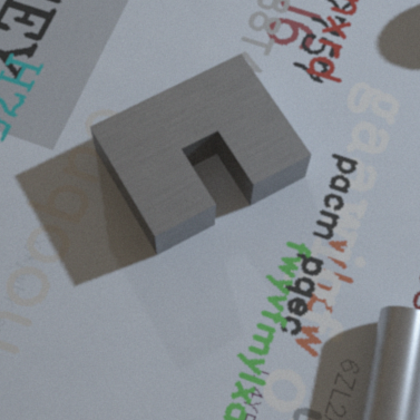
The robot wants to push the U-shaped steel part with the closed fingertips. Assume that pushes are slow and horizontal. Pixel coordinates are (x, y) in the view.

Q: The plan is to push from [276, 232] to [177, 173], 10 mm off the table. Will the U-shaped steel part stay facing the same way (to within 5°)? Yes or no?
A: No
